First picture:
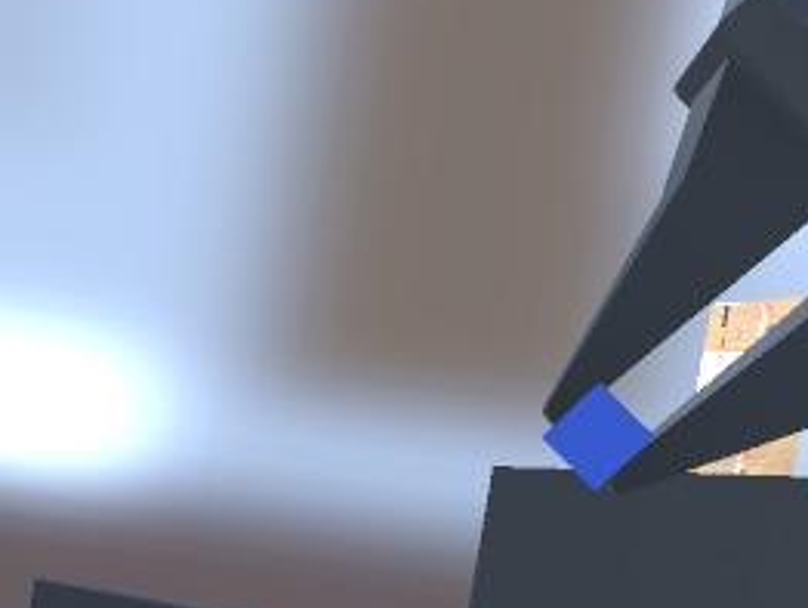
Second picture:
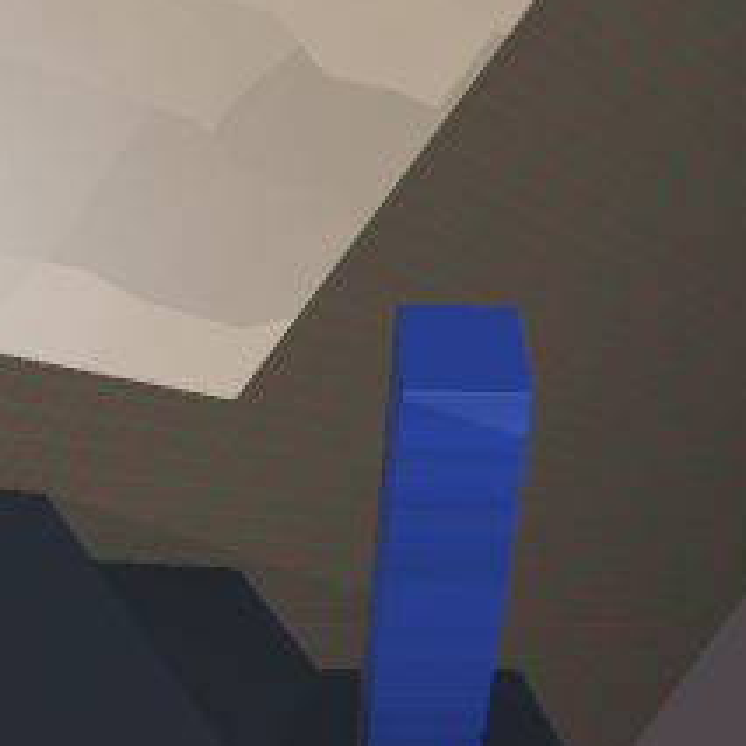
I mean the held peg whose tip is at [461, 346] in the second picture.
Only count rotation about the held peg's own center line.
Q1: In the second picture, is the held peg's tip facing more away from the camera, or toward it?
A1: toward
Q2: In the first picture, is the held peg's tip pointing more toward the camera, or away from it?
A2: toward
